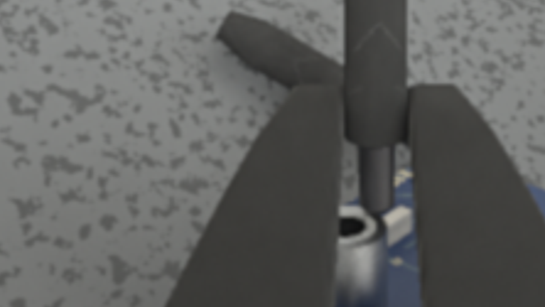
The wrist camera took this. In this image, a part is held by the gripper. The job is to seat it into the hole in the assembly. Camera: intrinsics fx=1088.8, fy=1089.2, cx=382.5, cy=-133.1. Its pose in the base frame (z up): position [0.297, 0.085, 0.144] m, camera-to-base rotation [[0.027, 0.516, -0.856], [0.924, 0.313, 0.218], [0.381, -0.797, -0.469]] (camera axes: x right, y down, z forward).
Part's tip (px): [376, 209]
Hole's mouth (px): [346, 226]
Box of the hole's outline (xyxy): [324, 216, 367, 238]
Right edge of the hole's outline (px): [367, 226]
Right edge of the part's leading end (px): [389, 209]
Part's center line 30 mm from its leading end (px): [375, 9]
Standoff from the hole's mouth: 0.4 mm
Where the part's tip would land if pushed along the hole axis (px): [376, 212]
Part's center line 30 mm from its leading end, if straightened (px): [374, 16]
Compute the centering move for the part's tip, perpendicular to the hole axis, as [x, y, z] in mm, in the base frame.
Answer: [3.9, -4.7, -0.4]
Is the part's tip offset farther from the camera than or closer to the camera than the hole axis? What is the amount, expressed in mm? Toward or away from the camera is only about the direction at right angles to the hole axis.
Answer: Farther, 4.1 mm
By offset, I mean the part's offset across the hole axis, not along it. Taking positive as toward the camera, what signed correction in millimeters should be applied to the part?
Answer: +4.1 mm
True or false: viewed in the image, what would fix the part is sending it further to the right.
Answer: False
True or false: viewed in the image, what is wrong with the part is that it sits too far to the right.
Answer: True
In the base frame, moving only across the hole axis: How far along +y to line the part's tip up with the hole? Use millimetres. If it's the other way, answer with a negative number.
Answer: -4.7
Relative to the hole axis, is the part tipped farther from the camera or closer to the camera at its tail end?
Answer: Farther
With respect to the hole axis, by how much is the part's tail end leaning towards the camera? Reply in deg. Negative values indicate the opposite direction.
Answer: -7
